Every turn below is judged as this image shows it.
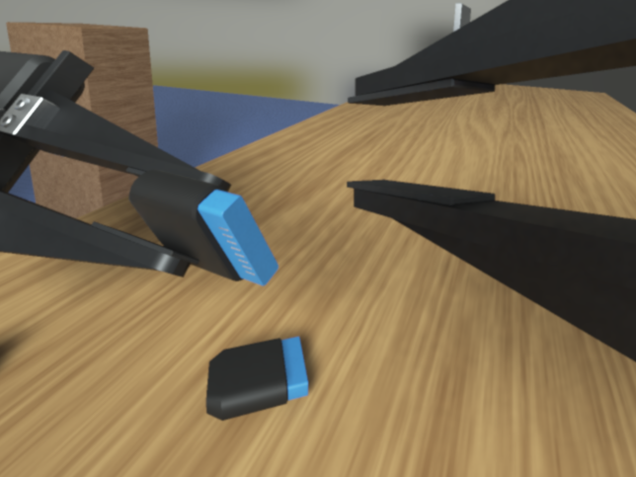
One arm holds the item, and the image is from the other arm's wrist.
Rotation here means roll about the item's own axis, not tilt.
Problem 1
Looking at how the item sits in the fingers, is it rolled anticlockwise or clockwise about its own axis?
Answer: clockwise

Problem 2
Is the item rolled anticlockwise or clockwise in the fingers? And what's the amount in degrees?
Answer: clockwise, 25°
